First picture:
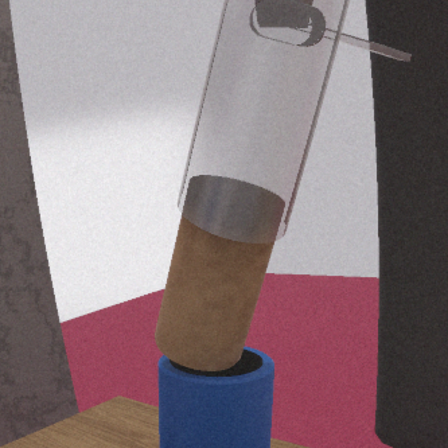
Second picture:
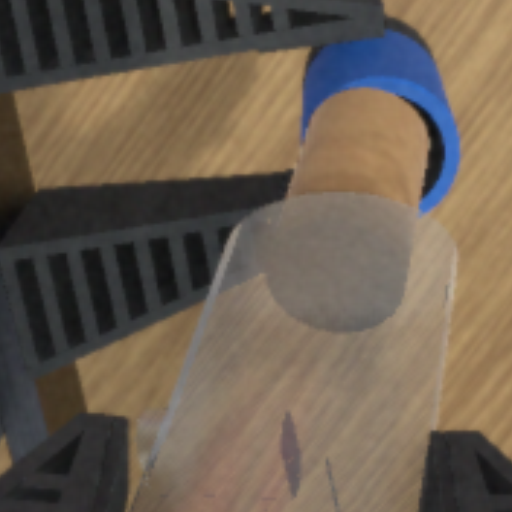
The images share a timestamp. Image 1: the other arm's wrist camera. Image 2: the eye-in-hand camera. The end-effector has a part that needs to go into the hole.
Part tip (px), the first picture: [197, 347]
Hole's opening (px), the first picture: [216, 360]
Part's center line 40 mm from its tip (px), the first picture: [271, 58]
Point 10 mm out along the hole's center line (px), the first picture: [217, 291]
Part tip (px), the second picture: [368, 138]
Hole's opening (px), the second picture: [380, 154]
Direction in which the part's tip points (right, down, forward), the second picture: [0.22, -0.50, 0.84]
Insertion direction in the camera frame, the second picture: [0.08, -0.28, 0.96]
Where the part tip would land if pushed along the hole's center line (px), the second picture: [367, 131]
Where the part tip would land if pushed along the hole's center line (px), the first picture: [197, 362]
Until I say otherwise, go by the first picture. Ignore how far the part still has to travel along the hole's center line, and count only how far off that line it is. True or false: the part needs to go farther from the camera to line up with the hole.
True
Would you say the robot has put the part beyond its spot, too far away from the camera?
No
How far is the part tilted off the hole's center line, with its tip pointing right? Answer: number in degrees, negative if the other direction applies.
-12.5
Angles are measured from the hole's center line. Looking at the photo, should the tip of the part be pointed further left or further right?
It should be pointed further right.
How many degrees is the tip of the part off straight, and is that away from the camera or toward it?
11.2°, away from the camera
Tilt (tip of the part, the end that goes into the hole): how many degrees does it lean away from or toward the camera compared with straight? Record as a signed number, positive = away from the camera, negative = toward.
11.2°
